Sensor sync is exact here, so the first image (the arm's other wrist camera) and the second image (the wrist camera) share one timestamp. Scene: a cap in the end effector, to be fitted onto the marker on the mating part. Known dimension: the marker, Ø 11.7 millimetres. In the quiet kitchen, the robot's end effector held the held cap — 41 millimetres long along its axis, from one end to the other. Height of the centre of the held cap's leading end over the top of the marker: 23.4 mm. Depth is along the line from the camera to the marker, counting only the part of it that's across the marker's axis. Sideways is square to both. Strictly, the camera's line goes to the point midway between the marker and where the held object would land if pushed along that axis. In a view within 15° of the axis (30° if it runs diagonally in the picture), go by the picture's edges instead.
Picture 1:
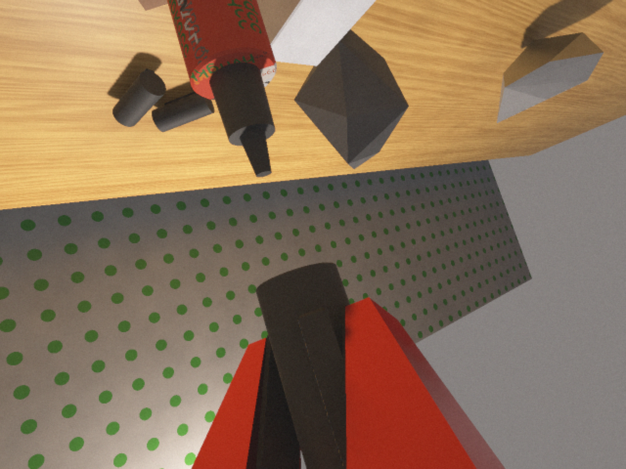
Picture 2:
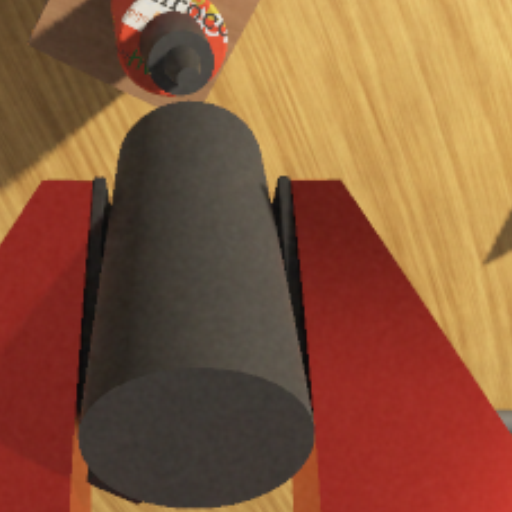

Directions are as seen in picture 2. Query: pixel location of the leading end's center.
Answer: [189, 164]
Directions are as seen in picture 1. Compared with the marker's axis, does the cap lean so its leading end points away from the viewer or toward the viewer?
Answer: away
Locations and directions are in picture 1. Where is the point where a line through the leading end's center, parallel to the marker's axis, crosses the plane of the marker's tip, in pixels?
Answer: [263, 167]
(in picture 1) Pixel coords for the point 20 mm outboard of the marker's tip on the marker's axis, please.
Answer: [290, 262]
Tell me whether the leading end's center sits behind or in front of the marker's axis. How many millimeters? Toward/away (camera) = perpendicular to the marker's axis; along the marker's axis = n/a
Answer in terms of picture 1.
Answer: 5 mm in front
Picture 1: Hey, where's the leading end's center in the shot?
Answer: [296, 277]
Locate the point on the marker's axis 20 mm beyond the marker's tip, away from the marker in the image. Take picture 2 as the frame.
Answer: [209, 124]
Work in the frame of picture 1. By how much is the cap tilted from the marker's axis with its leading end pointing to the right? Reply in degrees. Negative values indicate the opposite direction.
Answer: -1
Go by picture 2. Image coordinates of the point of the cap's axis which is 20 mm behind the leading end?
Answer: [192, 271]
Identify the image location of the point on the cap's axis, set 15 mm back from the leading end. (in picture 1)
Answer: [320, 352]
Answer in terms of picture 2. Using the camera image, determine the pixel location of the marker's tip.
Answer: [188, 79]
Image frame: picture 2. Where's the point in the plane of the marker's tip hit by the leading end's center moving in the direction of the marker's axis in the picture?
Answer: [169, 104]
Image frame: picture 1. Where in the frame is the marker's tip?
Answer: [264, 174]
